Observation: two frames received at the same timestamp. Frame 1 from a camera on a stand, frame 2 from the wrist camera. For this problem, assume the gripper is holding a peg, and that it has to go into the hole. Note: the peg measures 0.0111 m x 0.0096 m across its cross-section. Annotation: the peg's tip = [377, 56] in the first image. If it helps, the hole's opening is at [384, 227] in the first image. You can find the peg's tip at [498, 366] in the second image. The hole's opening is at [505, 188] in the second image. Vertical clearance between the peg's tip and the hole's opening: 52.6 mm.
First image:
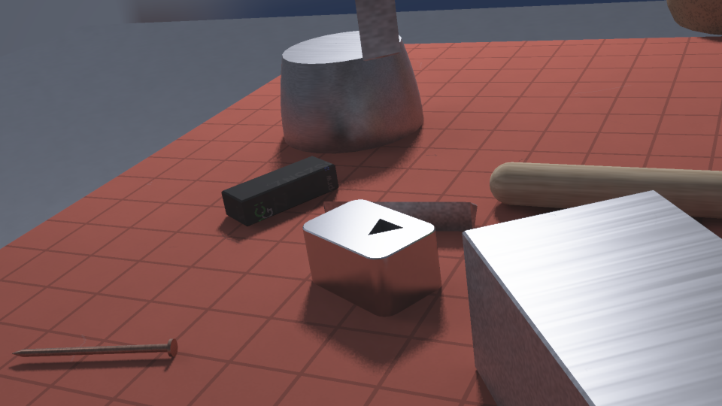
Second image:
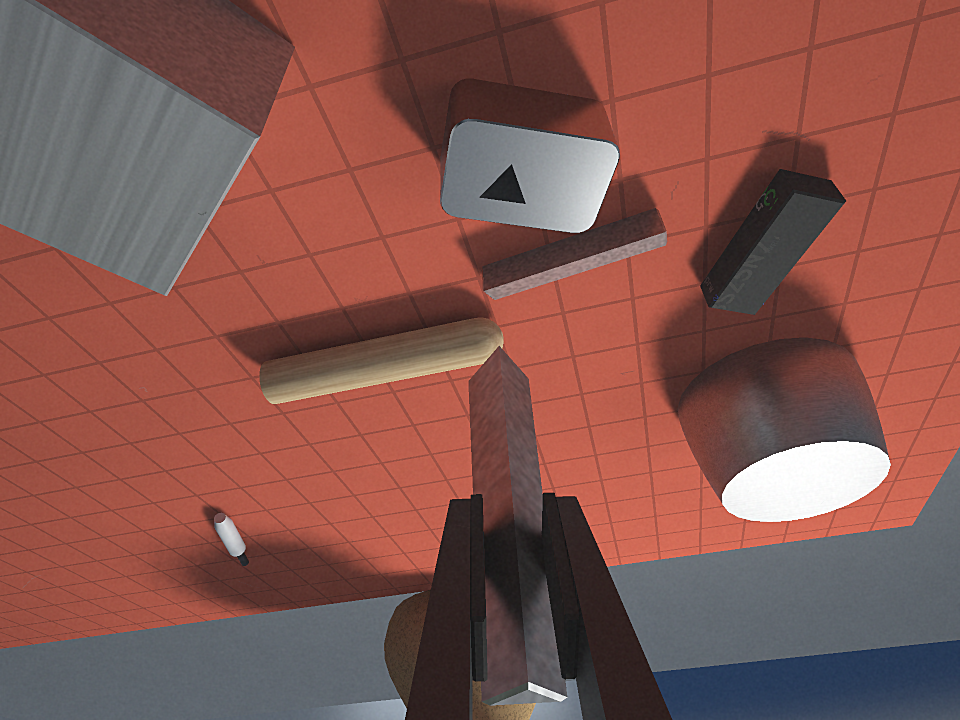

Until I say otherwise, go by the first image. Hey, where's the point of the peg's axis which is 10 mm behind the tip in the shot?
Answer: [373, 19]
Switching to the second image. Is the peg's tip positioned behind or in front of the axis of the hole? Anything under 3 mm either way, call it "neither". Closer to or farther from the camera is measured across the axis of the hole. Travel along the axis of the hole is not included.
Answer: neither
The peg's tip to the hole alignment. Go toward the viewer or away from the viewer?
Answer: Toward
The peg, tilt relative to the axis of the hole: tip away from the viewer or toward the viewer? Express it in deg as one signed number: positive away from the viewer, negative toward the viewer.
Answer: -1.4
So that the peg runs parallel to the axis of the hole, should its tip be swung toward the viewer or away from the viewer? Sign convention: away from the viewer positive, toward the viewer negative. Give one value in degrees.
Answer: 1.4
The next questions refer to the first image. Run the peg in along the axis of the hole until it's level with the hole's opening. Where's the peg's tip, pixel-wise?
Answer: [400, 226]
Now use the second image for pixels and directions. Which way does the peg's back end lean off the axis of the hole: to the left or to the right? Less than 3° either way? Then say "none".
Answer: none
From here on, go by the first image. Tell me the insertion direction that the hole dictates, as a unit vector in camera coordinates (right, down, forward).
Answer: [0.14, 0.90, 0.41]
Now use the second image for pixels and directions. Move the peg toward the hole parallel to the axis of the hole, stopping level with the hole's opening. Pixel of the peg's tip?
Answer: [486, 197]
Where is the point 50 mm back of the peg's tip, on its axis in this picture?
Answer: [523, 668]
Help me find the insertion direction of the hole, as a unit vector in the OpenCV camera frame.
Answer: [-0.03, -0.75, 0.66]
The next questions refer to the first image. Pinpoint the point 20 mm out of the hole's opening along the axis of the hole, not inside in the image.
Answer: [375, 166]
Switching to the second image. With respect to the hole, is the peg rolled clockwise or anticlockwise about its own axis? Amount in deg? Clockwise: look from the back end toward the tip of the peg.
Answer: Anticlockwise, 11.2°
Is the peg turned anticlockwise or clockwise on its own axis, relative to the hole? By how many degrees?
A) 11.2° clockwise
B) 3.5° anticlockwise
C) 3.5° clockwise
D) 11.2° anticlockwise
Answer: D
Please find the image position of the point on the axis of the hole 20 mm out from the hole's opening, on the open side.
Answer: [511, 242]
